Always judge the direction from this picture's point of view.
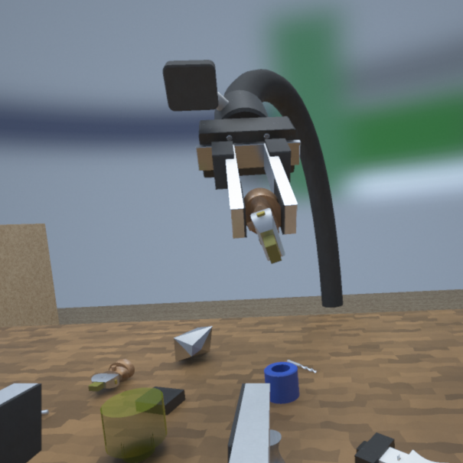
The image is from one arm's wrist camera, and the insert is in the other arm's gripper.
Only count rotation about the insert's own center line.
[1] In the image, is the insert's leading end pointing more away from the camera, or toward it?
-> toward

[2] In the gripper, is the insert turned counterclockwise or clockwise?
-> counterclockwise
